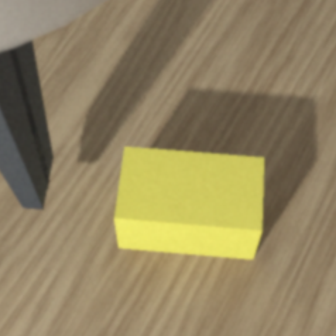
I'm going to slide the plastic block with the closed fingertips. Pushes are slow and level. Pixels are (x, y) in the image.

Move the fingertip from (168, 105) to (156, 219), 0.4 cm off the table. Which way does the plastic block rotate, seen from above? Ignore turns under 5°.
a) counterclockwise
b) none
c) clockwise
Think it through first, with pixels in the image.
In the image, it goes mostly down.
The center of mass is at (189, 203). Projected to the push's height, it's at (189, 211).
The push's line passes left of the center of mass.
Pushing down, left of the center of mass, turns it counterclockwise.
Answer: a
